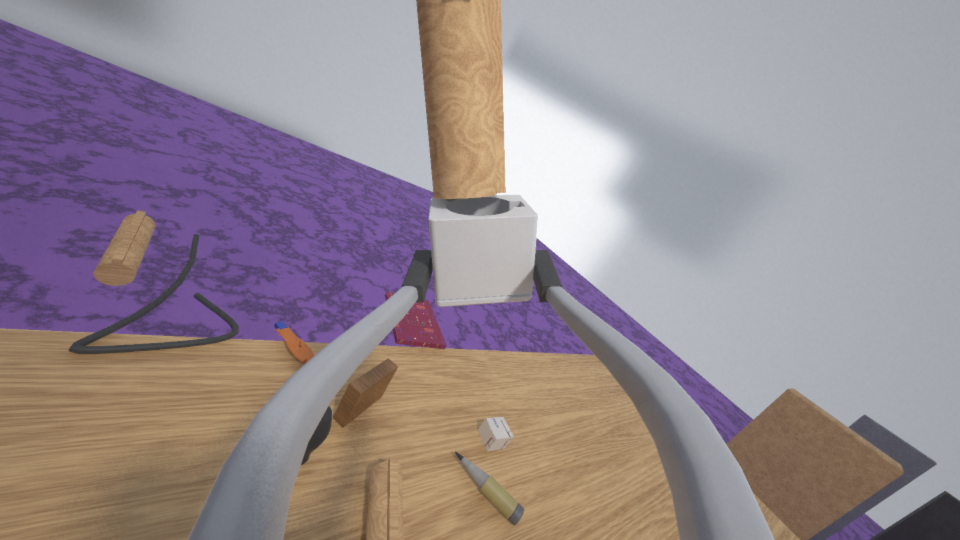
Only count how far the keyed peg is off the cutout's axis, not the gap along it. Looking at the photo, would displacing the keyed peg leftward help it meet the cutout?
No

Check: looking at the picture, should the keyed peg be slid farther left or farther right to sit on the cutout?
Farther right

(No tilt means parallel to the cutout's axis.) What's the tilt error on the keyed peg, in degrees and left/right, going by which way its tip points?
2° right

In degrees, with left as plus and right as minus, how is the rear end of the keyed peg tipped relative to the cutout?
+2°

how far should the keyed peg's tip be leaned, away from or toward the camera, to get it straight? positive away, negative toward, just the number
+10°

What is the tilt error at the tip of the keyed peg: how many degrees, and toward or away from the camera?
10° toward the camera

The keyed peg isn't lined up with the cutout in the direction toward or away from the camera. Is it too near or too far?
Too far
